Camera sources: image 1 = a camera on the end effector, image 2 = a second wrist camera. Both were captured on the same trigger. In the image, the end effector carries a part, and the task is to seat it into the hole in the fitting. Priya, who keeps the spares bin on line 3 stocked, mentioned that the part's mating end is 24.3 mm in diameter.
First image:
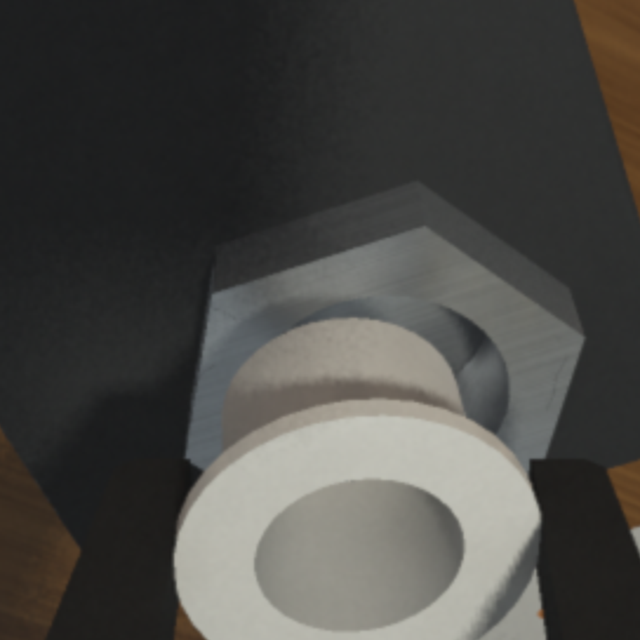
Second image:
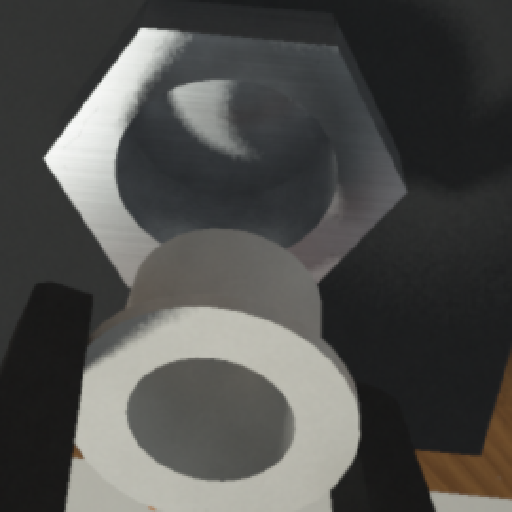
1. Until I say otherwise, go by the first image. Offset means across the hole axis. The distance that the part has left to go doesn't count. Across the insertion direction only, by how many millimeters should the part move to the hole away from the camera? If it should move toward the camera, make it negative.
+10.1 mm
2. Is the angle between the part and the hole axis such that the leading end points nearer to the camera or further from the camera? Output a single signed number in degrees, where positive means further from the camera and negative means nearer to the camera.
0
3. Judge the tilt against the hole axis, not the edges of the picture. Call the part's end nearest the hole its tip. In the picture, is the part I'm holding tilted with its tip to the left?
Yes
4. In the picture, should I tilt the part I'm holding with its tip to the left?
No
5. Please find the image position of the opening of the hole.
[381, 399]
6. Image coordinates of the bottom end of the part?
[341, 413]
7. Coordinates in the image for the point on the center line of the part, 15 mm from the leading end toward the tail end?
[356, 530]
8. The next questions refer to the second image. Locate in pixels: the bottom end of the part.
[225, 305]
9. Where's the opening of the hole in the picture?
[225, 175]
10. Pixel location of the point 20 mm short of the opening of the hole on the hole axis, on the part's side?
[218, 279]
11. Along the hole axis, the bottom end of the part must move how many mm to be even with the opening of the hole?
12.5 mm
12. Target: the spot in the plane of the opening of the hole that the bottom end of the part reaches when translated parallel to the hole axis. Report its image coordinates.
[228, 240]
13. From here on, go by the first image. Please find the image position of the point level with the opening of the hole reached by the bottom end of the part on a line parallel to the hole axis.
[337, 333]
